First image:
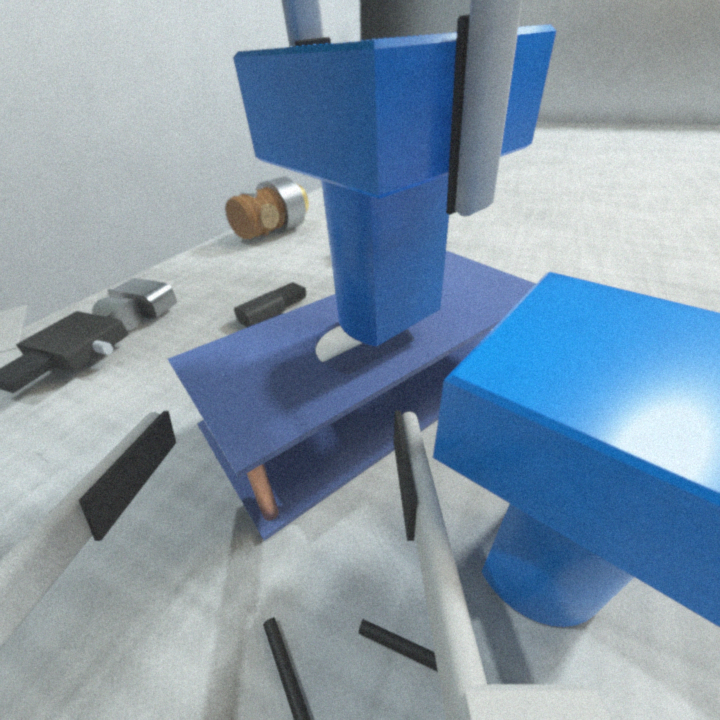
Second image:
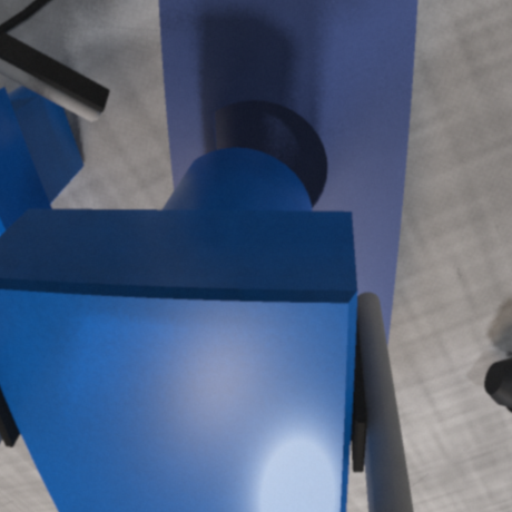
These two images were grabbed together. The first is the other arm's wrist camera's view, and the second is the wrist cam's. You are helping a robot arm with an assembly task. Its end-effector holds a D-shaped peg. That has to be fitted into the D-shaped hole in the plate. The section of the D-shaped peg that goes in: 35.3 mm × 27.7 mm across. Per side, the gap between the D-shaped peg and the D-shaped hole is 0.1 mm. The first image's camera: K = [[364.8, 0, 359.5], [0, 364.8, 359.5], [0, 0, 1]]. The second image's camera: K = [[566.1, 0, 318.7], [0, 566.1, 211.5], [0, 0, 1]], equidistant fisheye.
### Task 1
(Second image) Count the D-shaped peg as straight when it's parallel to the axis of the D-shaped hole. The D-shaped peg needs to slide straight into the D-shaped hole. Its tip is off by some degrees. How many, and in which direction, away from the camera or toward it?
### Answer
3 degrees, away from the camera.

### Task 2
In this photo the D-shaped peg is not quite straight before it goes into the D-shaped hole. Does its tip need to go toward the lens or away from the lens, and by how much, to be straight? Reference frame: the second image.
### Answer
Toward the lens, 3°

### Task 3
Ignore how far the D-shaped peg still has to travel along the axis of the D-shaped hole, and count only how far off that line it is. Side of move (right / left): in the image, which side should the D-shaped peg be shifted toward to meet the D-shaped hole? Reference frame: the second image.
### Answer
Right

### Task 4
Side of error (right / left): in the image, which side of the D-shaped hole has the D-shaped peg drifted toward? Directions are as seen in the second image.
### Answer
Left

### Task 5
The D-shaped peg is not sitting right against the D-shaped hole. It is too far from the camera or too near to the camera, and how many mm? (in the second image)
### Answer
Too far from the camera, by 9.0 mm.

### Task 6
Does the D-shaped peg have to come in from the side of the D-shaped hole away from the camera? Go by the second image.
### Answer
Yes

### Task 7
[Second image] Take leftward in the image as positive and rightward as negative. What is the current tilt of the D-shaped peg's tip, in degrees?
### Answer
-2°

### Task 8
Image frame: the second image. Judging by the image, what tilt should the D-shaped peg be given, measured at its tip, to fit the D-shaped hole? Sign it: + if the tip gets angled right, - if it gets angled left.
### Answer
-2°
